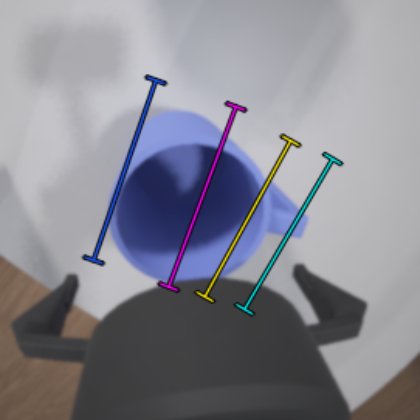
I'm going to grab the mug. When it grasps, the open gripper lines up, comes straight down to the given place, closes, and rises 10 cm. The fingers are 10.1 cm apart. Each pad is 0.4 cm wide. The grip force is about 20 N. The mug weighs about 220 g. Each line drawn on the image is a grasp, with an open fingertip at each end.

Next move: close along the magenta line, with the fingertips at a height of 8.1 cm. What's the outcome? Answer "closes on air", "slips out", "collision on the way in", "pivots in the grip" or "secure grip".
secure grip
